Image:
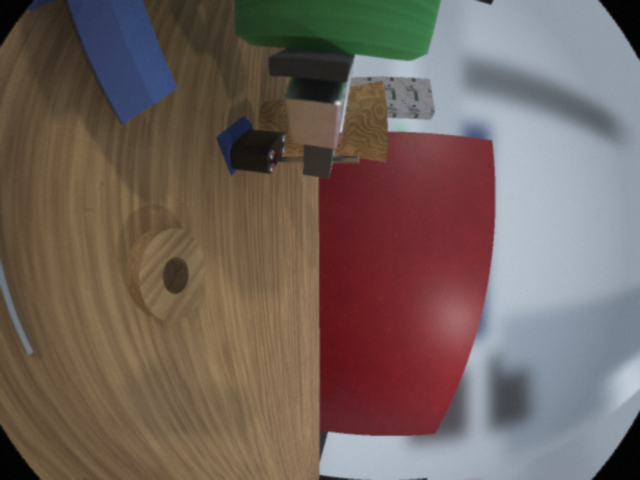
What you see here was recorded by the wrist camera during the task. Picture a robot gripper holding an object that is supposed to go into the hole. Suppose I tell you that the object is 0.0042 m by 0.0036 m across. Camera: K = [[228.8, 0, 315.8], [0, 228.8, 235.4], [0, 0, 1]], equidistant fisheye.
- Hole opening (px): x=274, y=156
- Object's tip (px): x=277, y=160
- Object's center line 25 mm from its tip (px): x=313, y=159
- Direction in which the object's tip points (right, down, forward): [-0.91, -0.13, 0.40]
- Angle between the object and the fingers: 72 deg
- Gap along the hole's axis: 2.7 mm
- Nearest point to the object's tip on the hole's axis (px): x=278, y=156
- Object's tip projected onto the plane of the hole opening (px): x=273, y=159
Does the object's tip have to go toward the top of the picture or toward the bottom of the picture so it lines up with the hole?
Up
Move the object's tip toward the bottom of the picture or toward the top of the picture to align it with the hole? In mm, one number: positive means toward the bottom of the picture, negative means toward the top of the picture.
-2.3
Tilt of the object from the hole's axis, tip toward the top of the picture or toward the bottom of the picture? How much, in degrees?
Down, 8 deg
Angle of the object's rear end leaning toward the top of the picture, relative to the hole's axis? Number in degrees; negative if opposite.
8
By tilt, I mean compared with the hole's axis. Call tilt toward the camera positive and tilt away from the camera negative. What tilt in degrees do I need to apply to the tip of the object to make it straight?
+19°
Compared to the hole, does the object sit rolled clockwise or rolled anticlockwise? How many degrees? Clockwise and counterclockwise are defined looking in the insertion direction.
Unclear from this view: probably between 9 deg clockwise and 62 deg anticlockwise. A closer look or another angle would help.
